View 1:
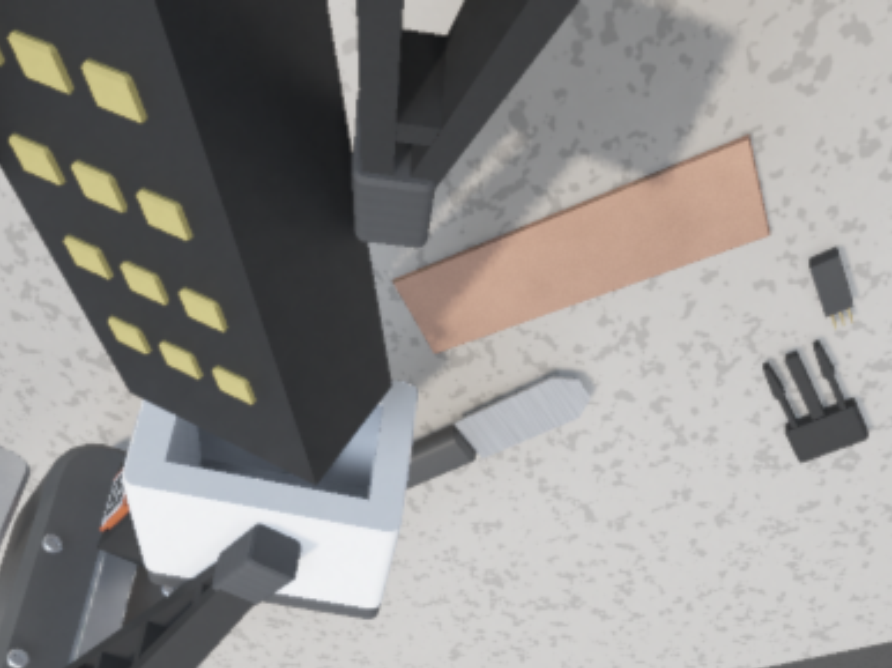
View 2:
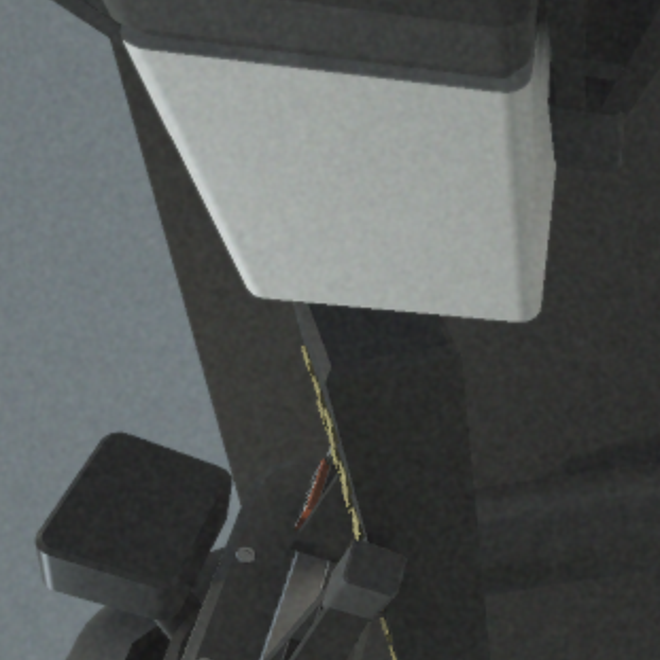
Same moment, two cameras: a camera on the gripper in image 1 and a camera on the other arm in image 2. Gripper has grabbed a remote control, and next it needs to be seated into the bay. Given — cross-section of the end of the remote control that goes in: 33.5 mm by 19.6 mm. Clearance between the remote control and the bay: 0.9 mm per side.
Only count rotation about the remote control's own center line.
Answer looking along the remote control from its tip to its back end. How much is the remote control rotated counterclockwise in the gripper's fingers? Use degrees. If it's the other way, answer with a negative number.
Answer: +29
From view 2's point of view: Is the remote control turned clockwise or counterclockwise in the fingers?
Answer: Counterclockwise
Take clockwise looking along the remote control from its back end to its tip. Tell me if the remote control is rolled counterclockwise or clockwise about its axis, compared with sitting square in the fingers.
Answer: Clockwise
